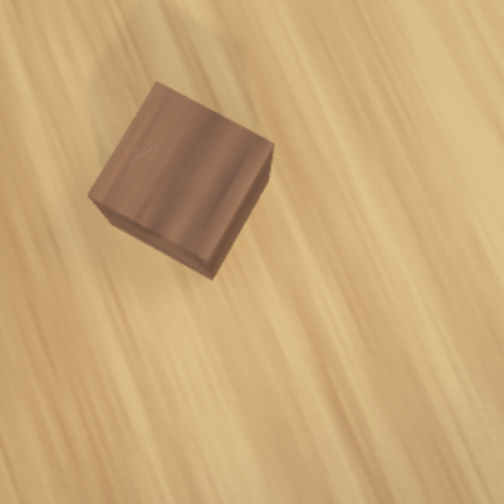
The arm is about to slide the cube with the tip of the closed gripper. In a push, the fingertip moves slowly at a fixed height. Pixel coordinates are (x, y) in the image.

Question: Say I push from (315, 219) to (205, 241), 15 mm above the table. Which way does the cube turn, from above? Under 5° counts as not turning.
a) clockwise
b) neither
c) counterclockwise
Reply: a
